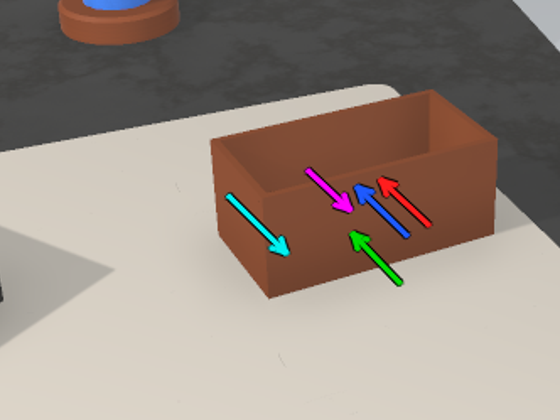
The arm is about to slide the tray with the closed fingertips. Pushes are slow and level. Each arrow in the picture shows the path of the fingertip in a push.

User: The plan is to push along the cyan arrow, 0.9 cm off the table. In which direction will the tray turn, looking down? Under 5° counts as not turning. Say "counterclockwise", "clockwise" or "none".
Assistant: counterclockwise
